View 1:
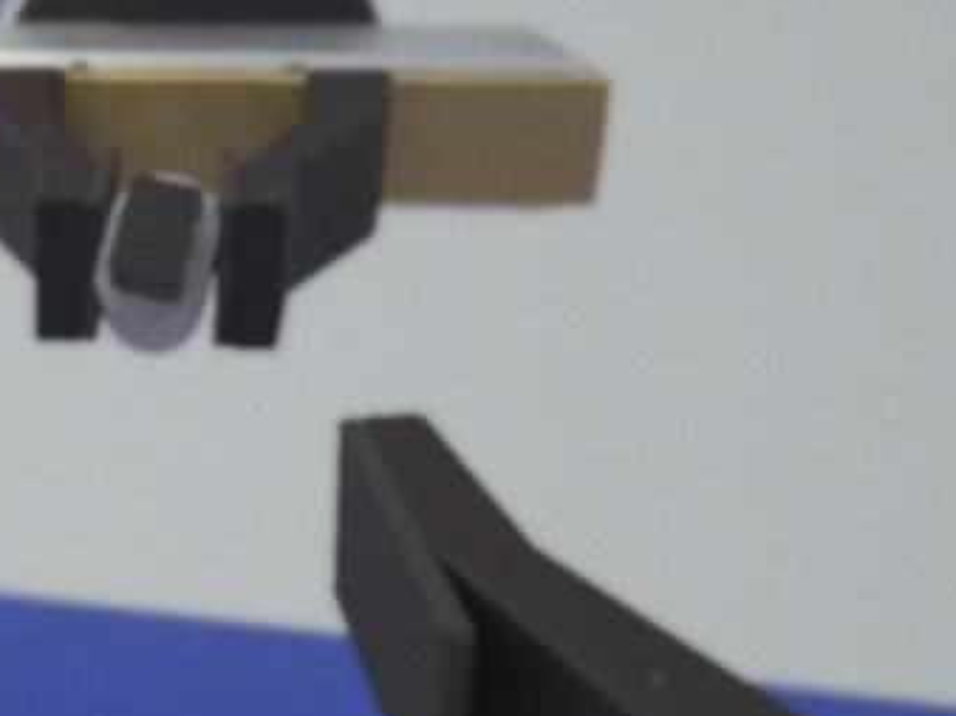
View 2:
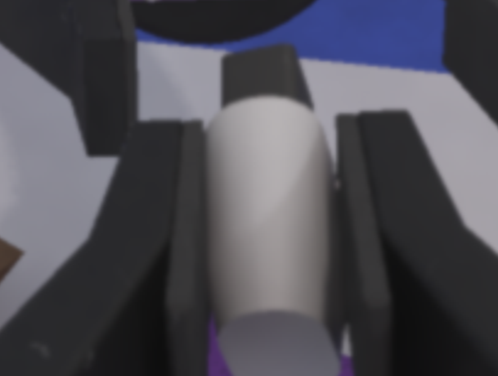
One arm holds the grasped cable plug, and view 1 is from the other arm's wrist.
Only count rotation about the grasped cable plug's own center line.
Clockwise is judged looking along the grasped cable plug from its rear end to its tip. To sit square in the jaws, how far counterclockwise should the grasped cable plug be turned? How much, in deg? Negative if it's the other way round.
-11.6

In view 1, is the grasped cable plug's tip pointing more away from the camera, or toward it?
toward

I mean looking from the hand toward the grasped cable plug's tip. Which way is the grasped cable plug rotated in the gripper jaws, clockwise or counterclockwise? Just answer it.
counterclockwise

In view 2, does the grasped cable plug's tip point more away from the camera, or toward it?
away
